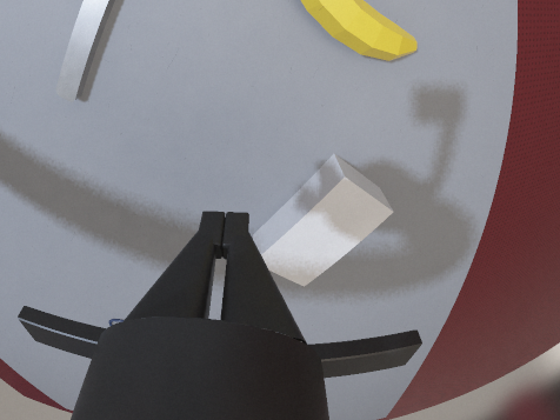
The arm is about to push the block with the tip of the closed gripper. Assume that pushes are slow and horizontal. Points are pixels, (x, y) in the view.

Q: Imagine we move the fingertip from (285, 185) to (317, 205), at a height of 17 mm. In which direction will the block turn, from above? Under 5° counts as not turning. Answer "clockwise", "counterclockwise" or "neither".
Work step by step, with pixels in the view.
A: In the view, it goes mostly right.
The center of mass is at (319, 225).
The push's line passes above the center of mass.
Pushing right, above the center of mass, turns it clockwise.
Answer: clockwise
